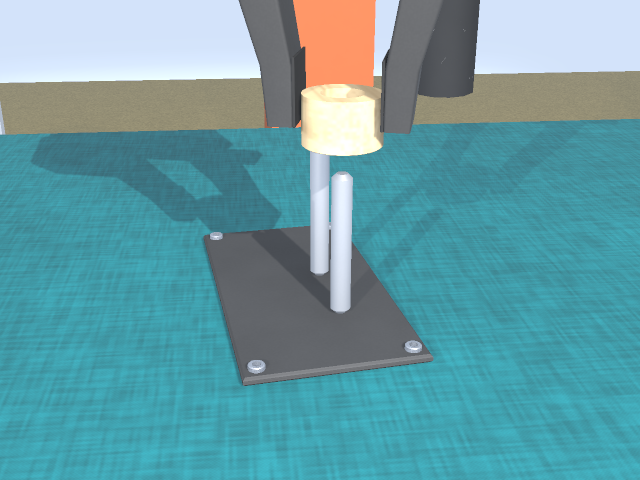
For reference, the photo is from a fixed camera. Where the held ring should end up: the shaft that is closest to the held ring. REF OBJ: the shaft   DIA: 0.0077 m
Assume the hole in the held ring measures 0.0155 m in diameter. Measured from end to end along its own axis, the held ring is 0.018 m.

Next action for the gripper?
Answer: It's lined up and straight, so push it straight on.
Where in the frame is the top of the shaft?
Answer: [342, 173]
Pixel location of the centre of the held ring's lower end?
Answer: [342, 144]
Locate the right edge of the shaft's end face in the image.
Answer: [348, 173]
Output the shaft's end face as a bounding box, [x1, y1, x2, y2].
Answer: [336, 171, 347, 174]
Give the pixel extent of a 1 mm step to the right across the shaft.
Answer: 2.8
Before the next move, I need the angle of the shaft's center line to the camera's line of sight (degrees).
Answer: 72°
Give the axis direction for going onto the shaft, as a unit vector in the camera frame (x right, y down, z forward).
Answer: [0.00, 0.92, 0.39]
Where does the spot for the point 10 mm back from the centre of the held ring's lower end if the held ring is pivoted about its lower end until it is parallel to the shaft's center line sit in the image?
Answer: [342, 115]
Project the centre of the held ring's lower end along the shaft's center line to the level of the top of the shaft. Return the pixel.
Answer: [341, 175]
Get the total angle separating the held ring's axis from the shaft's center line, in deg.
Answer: 0°
